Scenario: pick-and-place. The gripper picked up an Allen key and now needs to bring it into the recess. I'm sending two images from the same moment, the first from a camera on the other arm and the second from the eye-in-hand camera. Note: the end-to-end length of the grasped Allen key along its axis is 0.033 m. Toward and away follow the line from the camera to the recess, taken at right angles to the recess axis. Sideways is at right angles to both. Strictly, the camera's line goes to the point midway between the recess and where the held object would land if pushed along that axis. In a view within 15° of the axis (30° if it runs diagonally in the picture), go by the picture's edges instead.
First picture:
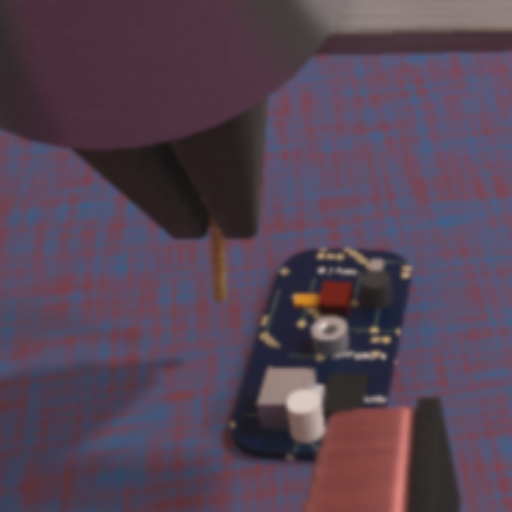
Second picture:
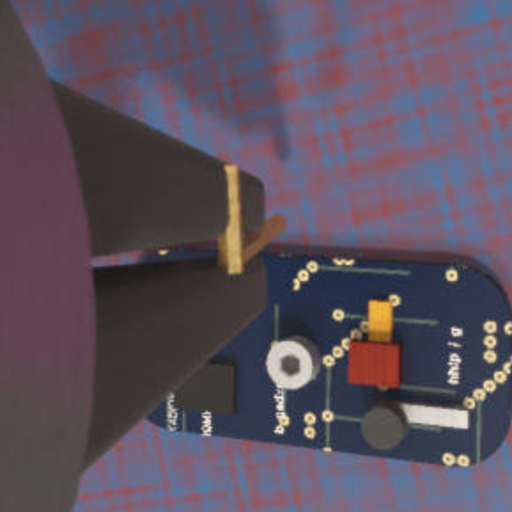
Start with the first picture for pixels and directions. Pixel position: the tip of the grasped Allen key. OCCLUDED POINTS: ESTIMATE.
(219, 299)

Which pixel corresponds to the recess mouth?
(329, 328)

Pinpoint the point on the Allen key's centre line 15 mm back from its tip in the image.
(217, 237)

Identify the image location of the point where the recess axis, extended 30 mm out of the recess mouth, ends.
(314, 214)

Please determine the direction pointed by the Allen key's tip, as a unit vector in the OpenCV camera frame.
[-0.04, 0.90, 0.43]

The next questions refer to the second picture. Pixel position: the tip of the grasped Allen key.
(277, 222)

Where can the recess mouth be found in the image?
(289, 365)

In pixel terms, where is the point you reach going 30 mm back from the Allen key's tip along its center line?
(234, 256)

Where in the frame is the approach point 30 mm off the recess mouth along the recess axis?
(217, 408)

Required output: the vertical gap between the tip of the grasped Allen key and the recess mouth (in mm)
7.1 mm

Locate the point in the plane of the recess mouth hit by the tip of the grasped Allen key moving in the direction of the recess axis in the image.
(292, 220)

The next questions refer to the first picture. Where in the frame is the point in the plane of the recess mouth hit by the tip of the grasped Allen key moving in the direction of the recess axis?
(224, 324)

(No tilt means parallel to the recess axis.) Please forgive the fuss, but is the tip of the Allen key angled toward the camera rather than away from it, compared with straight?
Yes

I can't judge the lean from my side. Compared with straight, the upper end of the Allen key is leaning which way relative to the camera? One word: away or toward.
away

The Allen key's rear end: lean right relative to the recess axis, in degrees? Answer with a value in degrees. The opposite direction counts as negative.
6

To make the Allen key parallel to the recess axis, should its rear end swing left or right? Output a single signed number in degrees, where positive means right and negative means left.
-6

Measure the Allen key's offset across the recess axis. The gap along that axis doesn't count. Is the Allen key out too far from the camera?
Yes

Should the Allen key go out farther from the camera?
No
